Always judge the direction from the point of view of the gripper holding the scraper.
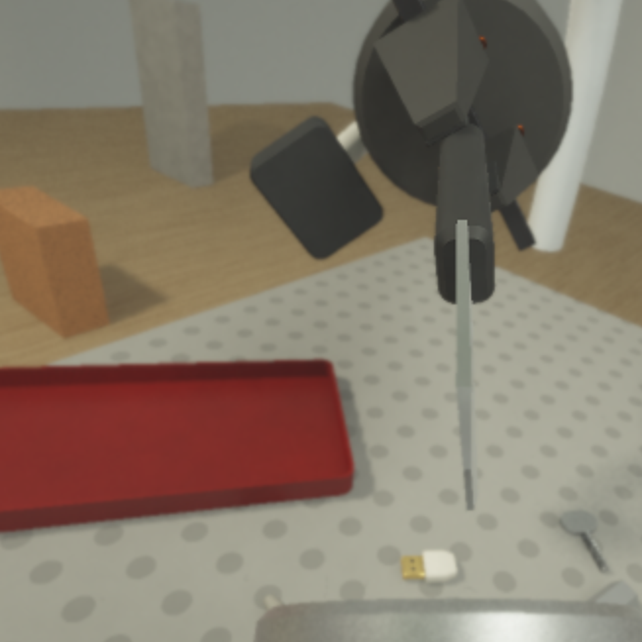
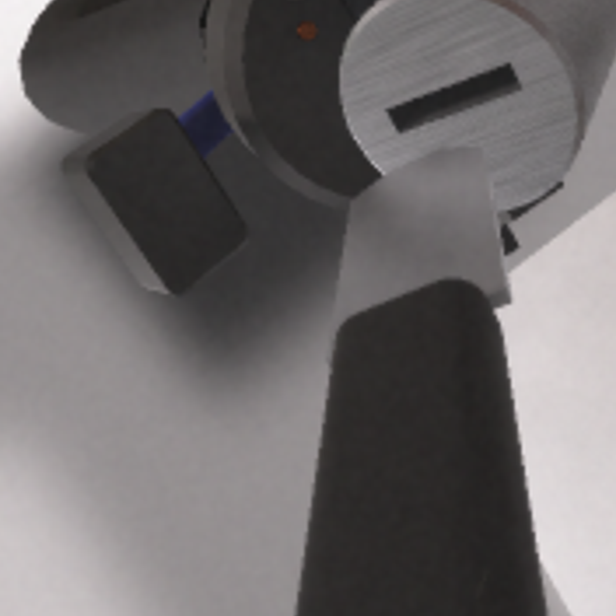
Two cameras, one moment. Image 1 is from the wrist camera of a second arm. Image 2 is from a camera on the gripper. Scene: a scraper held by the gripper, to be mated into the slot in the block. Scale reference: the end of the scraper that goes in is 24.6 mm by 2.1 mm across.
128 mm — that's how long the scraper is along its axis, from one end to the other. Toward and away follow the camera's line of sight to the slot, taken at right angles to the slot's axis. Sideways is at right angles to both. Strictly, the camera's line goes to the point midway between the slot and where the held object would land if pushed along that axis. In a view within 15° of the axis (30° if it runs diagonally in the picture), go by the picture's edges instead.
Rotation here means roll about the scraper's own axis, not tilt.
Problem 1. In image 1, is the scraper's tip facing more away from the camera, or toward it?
toward
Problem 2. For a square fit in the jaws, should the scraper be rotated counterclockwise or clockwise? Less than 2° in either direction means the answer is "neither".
clockwise
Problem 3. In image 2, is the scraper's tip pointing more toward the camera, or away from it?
away
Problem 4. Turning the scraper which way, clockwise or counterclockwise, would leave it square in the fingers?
clockwise
